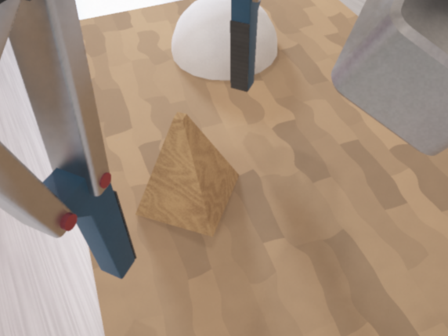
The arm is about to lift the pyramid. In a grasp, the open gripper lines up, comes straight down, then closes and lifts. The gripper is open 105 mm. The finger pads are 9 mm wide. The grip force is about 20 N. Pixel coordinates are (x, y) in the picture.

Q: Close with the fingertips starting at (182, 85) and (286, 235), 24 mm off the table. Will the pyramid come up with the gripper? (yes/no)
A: no
